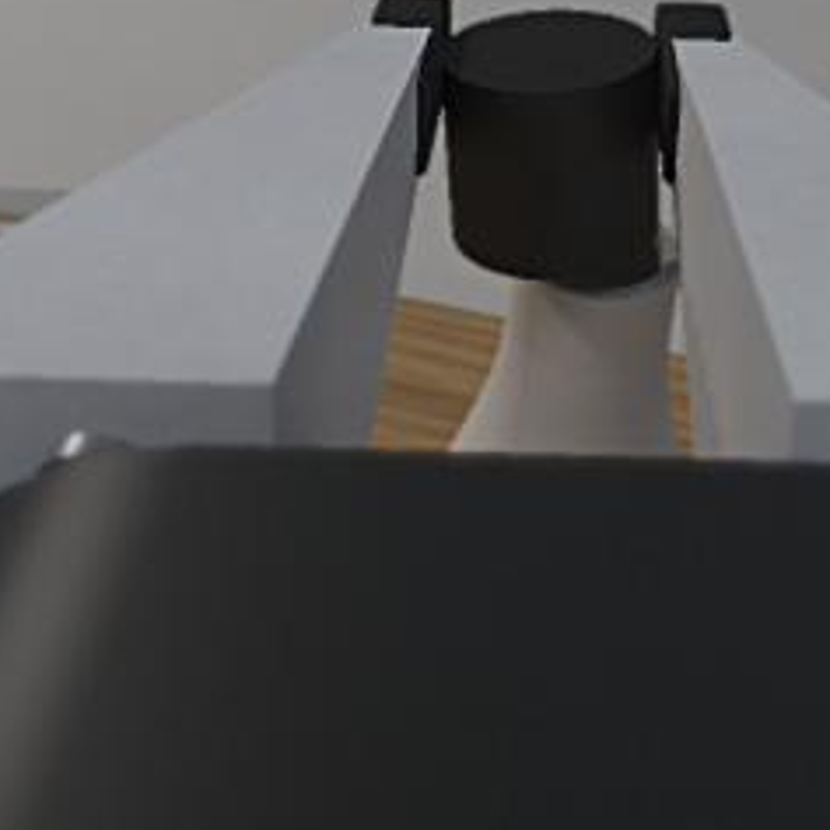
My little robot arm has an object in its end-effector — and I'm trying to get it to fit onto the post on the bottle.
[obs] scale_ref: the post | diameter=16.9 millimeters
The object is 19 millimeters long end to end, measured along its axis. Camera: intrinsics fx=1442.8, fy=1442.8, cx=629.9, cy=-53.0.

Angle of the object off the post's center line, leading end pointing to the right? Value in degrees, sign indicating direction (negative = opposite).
+9
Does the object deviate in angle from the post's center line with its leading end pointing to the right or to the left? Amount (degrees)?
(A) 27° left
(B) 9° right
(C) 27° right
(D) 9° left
B
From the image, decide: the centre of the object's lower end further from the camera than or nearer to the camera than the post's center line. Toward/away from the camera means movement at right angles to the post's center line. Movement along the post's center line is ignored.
Nearer
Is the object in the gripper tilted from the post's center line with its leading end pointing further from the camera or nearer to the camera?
Nearer
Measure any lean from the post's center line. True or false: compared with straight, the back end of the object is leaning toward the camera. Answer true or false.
false
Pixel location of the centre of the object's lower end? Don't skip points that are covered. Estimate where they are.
(556, 226)
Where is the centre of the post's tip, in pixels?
(600, 245)
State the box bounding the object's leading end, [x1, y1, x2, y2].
[451, 178, 659, 282]
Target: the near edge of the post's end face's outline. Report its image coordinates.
(594, 297)
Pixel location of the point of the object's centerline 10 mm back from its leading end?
(552, 133)
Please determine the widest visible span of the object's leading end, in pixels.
208
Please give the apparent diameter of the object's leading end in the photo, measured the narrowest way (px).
103
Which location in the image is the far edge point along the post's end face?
(605, 198)
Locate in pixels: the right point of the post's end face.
(683, 256)
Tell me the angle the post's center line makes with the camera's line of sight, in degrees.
55
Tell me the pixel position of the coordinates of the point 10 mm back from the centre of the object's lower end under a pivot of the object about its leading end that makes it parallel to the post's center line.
(567, 138)
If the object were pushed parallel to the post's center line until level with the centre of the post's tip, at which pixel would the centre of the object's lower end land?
(551, 260)
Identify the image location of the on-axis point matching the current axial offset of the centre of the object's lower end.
(605, 212)
